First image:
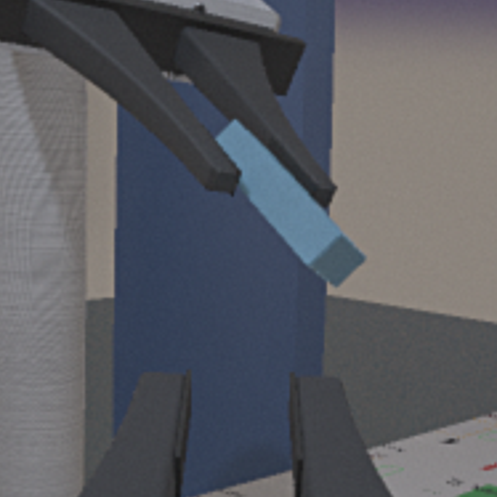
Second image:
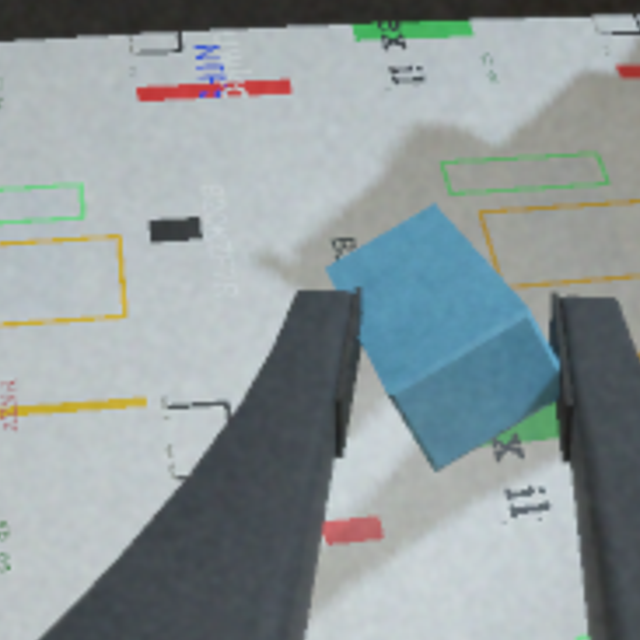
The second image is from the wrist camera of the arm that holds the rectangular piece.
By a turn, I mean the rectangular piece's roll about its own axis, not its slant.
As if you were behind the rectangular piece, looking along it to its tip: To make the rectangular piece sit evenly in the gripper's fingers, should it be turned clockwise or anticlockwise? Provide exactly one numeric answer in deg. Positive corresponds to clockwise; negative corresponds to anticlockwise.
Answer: +30
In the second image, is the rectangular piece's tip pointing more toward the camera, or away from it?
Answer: Away
